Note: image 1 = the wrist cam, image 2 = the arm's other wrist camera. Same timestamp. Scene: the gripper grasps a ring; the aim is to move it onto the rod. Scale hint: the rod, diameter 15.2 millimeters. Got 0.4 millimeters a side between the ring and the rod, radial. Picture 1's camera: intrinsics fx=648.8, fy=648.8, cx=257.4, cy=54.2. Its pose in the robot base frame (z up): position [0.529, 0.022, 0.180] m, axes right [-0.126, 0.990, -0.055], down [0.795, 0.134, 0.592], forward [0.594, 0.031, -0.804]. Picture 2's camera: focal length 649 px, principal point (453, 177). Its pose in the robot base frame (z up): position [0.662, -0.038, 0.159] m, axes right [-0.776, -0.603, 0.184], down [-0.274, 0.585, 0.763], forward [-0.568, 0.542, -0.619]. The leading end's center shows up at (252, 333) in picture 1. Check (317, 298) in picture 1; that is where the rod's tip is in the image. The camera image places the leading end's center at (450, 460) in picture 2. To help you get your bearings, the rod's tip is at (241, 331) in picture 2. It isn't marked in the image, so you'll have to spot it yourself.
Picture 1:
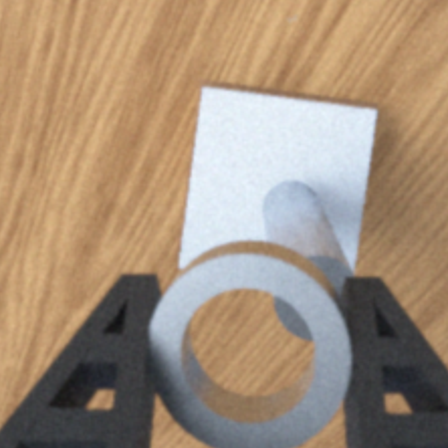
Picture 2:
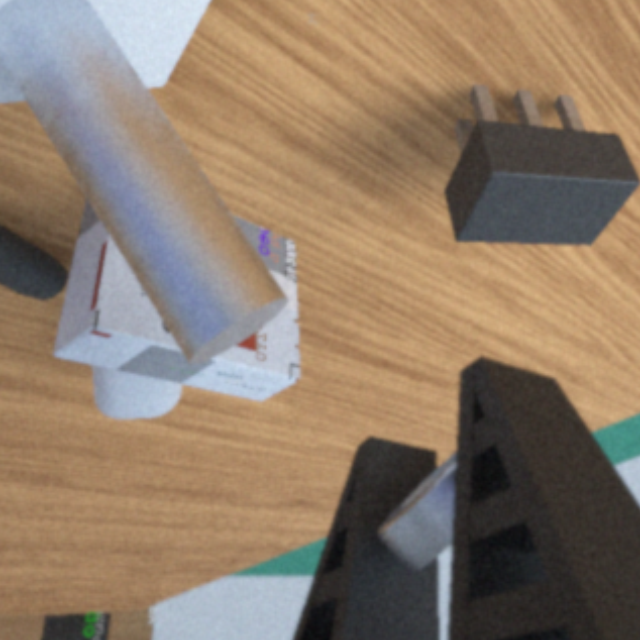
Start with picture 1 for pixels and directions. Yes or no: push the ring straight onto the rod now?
No. Tilt the ring's tail end 6.6 degrees right, pivoting on its leading end. Shift the ring 10.2 mm right and 10.0 mm away from the camera. Then slide it straight on.
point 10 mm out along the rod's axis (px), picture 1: (324, 323)
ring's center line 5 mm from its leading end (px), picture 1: (248, 352)
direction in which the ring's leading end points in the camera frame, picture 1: [0.09, -0.02, 1.00]
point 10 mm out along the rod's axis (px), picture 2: (280, 391)
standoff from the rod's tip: 30.3 mm
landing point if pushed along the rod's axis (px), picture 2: (318, 269)
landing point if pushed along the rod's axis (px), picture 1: (249, 252)
